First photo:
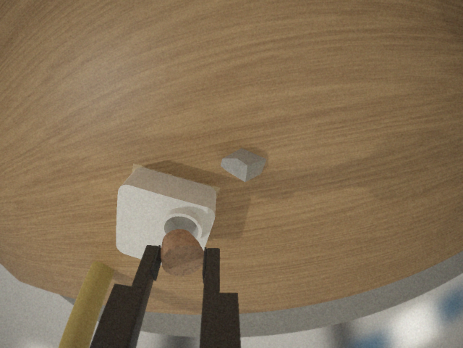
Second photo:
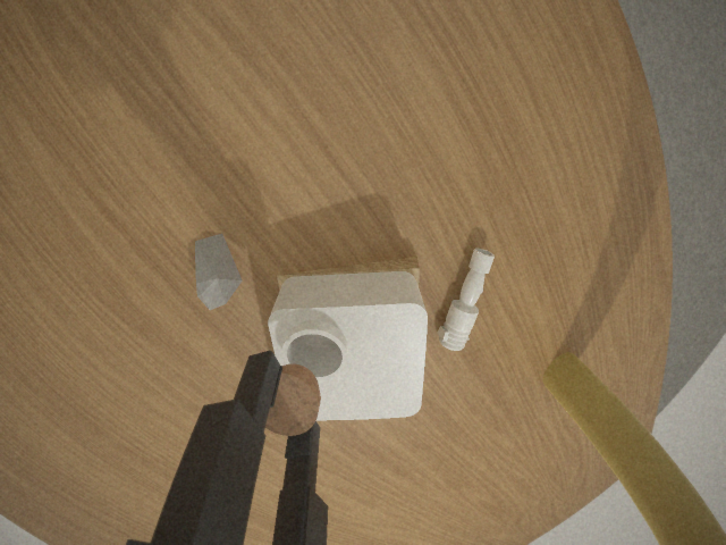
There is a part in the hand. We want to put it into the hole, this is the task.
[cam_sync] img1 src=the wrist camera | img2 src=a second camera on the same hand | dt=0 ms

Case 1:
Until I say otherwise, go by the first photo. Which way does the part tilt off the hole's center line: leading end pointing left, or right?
Left
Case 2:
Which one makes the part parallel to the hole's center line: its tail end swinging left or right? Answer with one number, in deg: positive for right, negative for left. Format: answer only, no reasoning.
-20.3
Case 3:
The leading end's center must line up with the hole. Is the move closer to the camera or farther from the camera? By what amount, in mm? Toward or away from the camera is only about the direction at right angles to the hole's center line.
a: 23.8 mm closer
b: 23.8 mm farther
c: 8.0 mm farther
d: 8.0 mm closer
c
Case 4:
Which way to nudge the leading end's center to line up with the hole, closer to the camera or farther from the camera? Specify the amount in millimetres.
8.0 mm farther
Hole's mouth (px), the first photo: [181, 230]
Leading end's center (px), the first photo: [177, 241]
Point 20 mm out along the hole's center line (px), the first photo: [177, 245]
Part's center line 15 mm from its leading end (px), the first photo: [181, 253]
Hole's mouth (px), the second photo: [314, 356]
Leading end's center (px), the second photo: [295, 386]
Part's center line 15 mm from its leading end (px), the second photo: [287, 398]
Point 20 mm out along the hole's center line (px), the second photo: [310, 380]
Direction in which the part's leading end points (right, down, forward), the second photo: [0.09, -0.07, 0.99]
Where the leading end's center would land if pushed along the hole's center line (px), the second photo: [300, 357]
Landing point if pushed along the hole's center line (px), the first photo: [182, 223]
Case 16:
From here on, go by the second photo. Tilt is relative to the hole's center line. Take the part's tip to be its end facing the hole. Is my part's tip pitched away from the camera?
Yes.
